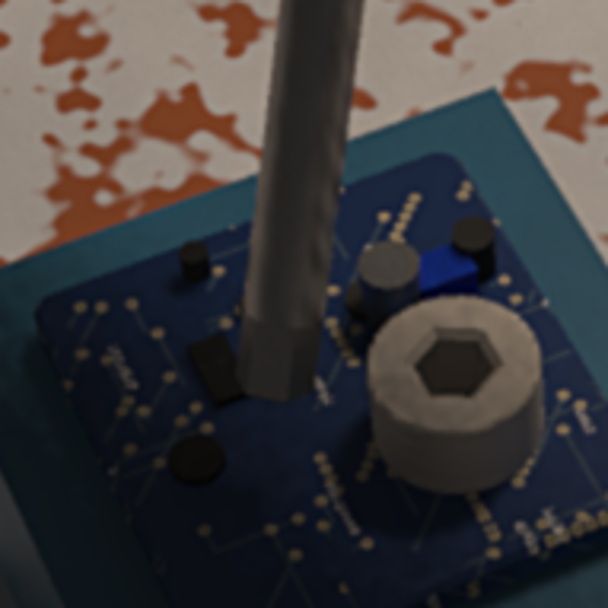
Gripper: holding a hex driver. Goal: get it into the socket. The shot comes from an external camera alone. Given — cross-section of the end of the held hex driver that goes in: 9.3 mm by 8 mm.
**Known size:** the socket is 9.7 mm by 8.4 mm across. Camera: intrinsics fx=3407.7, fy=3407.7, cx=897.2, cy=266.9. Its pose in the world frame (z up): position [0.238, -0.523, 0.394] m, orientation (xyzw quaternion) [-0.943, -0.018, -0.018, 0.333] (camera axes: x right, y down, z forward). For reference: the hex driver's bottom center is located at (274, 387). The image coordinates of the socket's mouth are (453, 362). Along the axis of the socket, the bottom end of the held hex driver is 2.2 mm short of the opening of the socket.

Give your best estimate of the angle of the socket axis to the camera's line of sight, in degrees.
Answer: 37

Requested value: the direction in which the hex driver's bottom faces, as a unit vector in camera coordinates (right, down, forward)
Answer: [-0.18, 0.90, 0.38]

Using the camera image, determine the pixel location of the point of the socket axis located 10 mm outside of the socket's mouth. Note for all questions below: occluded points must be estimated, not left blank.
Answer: (448, 310)

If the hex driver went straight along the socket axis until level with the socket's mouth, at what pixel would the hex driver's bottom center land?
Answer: (275, 399)

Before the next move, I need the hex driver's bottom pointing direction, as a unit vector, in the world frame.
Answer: [-0.13, -0.47, -0.88]

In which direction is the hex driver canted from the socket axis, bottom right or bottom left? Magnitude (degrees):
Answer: 13° left

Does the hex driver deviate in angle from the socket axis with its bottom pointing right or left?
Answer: left

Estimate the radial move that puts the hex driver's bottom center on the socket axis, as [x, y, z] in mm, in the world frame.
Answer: [19.9, 6.5, 0.0]

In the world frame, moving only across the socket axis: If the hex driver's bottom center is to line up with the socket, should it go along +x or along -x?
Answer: +x

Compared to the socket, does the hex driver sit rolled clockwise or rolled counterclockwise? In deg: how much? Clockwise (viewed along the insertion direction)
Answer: 5° clockwise

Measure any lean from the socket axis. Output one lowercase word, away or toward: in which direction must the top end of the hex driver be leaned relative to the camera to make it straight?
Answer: toward

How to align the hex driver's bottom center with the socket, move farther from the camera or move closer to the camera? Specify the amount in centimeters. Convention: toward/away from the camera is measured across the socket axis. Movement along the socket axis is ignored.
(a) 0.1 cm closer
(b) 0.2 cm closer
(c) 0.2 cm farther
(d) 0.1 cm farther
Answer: c

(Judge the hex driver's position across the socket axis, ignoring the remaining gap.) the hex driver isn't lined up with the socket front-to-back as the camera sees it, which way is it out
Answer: forward, toward the camera

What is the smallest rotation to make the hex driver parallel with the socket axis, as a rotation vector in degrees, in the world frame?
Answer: [28, -8, 0]
